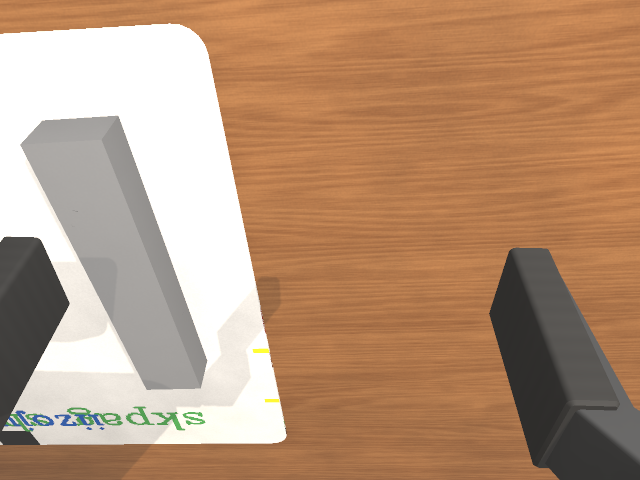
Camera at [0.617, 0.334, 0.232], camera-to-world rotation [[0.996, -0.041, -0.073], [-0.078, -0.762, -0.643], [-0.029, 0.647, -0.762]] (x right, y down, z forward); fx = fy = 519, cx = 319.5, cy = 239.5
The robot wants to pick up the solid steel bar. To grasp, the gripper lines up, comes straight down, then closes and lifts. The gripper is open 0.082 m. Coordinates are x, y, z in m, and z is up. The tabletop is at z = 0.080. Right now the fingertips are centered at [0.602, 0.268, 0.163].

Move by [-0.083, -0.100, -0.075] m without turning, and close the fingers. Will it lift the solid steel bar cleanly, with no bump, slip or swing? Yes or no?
Yes

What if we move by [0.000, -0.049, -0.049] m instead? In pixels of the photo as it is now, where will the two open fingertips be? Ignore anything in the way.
[182, 275] and [439, 281]

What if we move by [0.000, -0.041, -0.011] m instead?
[140, 360] and [464, 369]
